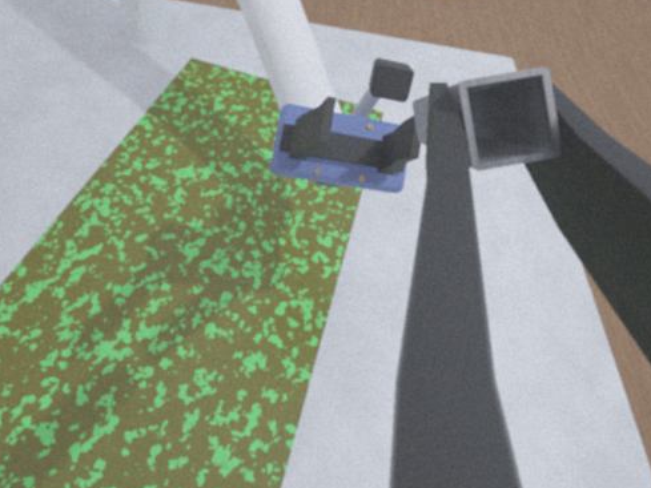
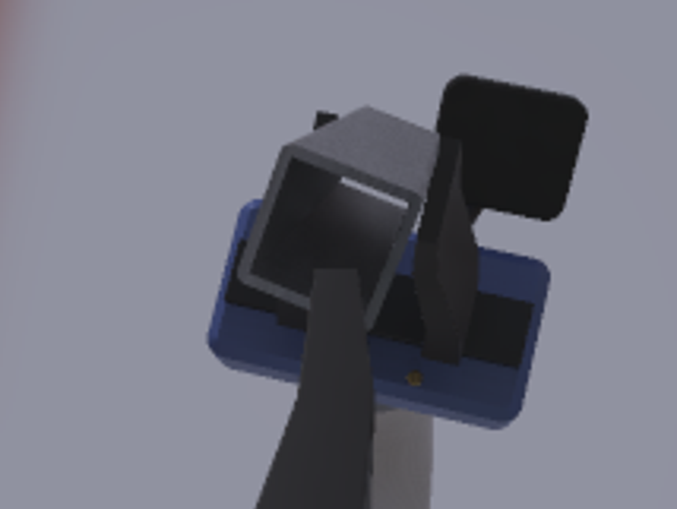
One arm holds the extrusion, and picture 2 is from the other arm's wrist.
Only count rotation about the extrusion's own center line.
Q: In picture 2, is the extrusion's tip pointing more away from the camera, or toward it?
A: toward

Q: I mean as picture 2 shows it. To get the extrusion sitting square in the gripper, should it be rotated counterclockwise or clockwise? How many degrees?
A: 9.8° counterclockwise

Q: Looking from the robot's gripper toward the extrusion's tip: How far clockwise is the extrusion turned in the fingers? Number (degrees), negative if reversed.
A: -9.8

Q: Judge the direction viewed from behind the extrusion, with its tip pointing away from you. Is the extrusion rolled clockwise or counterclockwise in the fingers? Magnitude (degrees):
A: 9.8° counterclockwise
